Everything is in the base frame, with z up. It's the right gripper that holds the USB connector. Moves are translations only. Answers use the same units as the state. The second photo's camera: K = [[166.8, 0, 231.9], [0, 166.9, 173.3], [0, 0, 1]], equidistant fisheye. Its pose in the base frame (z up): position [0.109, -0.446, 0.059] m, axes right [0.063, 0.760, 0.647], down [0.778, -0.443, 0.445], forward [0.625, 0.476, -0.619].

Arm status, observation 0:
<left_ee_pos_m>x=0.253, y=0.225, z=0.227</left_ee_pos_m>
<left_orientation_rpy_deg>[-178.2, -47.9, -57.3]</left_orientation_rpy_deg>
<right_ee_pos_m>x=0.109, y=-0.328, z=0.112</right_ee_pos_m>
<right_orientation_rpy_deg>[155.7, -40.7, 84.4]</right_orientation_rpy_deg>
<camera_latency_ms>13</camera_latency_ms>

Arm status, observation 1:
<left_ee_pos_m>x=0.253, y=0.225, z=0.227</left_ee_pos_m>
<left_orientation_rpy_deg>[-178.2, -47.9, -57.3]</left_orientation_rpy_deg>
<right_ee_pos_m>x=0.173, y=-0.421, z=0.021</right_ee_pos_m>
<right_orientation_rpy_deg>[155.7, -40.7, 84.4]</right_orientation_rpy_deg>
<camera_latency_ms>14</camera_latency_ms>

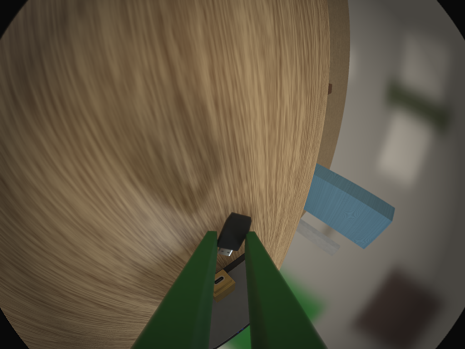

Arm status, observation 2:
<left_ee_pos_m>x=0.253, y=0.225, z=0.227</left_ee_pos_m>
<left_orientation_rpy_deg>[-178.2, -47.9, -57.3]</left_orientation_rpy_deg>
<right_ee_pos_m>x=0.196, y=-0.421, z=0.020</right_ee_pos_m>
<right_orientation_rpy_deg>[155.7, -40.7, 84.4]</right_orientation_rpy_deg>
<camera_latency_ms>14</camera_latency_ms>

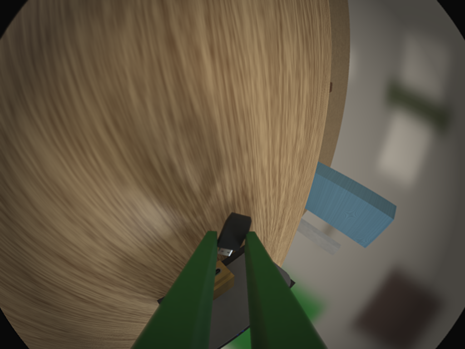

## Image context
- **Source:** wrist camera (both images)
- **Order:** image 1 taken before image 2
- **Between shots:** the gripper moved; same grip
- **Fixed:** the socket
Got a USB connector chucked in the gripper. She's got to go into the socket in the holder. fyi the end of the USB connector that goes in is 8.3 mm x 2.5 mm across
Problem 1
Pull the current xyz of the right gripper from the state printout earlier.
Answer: x=0.196, y=-0.421, z=0.020
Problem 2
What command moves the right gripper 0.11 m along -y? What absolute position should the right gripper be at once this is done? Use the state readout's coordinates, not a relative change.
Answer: x=0.196, y=-0.531, z=0.020
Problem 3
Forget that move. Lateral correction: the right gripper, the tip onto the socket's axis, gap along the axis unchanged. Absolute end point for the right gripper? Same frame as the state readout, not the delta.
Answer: x=0.195, y=-0.430, z=0.022
